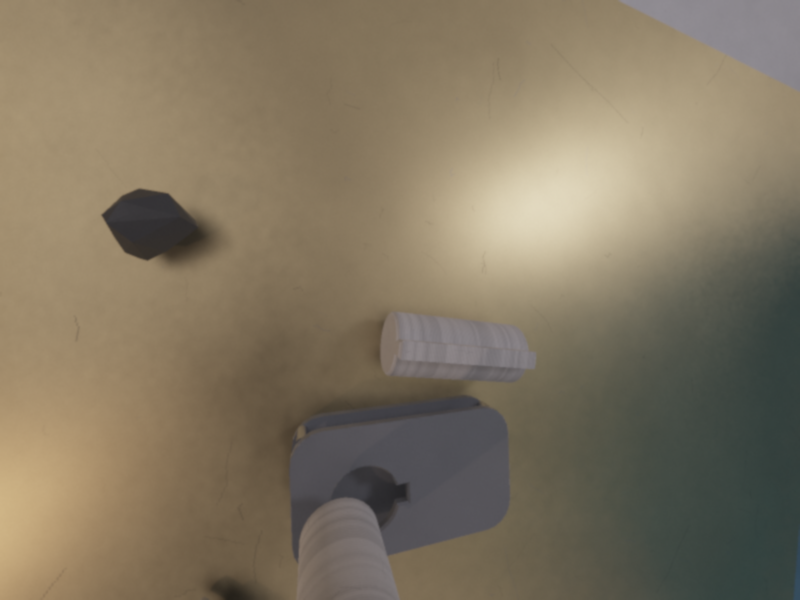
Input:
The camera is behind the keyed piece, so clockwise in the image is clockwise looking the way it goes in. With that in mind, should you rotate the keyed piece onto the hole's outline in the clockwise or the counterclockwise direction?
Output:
Rotate it in the counterclockwise direction.
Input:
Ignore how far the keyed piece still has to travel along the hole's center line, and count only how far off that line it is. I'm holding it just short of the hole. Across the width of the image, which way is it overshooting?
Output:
To the left.
